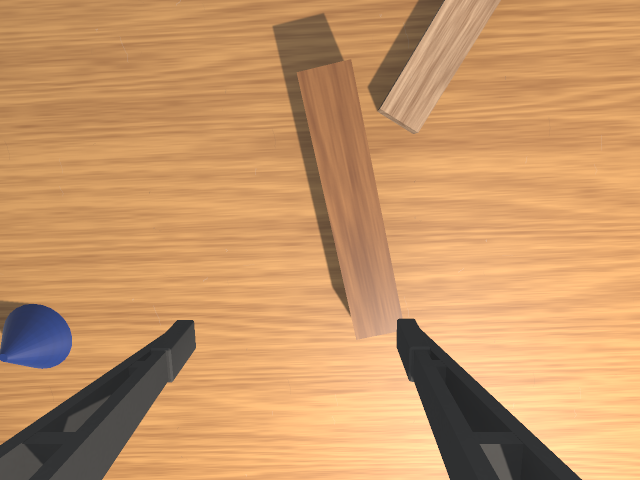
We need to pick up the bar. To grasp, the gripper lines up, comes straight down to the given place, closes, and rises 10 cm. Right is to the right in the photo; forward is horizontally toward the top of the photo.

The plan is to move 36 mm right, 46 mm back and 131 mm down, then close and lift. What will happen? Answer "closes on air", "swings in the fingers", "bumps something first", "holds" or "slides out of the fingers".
holds

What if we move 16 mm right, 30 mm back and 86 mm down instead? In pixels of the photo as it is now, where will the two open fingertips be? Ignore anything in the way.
(281, 319) and (398, 318)

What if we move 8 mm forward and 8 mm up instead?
(184, 320) and (402, 318)

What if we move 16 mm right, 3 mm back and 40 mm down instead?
(266, 299) and (419, 298)

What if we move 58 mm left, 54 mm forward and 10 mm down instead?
(7, 154) and (205, 151)
